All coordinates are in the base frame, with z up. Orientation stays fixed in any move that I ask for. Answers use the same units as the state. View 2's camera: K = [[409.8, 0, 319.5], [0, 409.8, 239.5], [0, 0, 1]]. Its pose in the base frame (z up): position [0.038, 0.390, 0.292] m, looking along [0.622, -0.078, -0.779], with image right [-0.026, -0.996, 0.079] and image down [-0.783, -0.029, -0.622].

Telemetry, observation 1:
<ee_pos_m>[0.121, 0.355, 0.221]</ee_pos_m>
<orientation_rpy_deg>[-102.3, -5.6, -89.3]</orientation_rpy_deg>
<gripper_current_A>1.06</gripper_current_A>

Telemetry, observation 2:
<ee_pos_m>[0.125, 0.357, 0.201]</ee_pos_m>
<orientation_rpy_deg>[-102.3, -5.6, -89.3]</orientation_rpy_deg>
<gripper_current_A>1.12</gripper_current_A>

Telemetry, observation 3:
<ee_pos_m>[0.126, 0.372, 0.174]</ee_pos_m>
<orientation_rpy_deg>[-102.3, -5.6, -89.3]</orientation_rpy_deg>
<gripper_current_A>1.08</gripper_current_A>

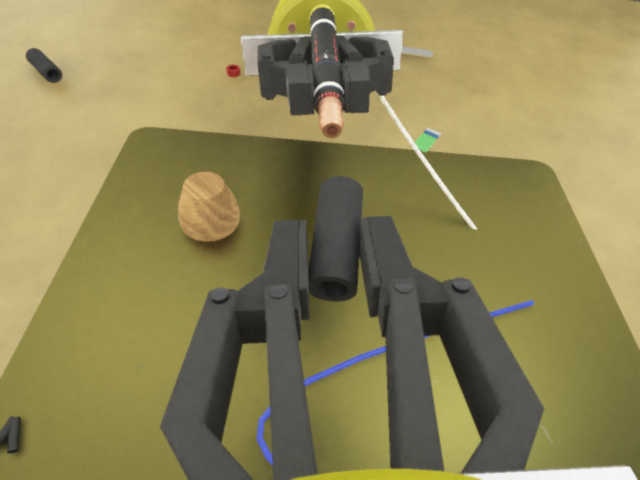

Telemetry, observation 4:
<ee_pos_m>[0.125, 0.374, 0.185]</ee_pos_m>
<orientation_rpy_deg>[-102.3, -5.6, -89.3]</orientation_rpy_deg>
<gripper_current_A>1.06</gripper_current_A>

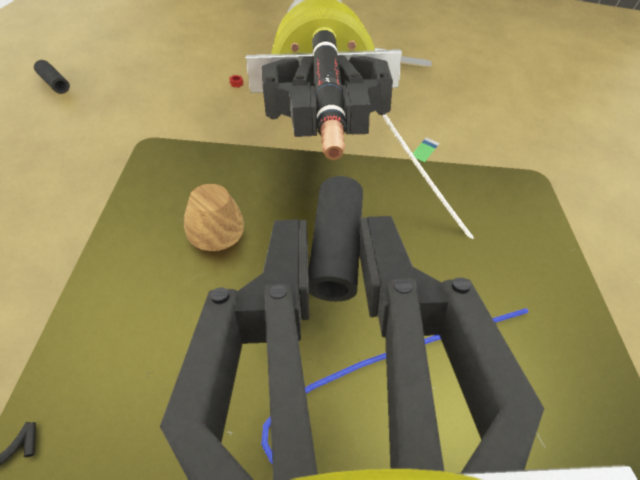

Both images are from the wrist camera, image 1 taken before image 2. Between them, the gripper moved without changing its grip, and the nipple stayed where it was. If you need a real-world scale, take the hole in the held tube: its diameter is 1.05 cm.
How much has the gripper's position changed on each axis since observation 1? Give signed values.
[0.004, 0.019, -0.036]
